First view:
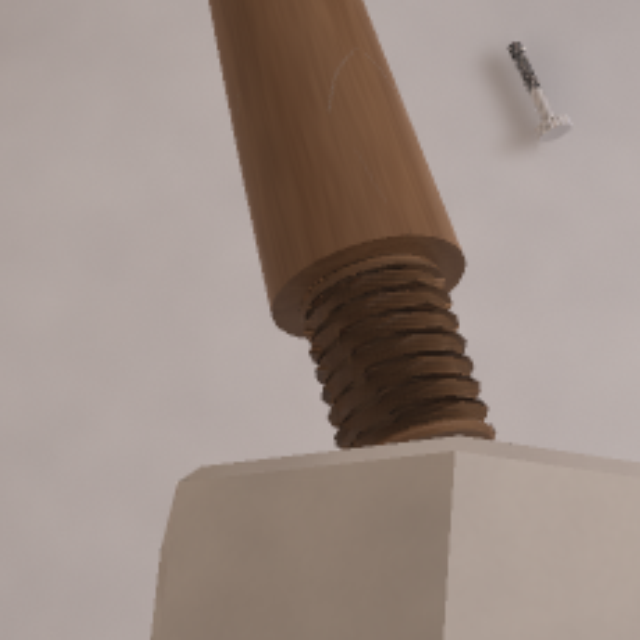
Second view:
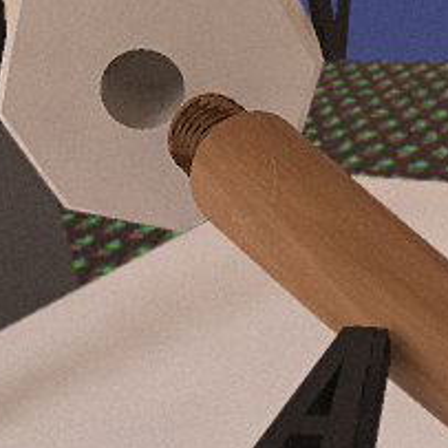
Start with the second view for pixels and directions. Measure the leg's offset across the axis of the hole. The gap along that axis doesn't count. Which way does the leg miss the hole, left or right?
right
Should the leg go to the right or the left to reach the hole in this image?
The left
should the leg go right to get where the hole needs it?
no
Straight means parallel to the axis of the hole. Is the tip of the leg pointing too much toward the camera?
No
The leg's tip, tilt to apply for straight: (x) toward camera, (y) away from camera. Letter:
x
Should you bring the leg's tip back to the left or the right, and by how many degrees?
The right, 20°
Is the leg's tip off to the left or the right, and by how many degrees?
The left, 20°
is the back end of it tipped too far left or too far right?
right
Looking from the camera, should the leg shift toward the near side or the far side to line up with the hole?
Near side
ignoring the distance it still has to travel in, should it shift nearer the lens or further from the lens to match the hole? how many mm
nearer the lens, 4 mm
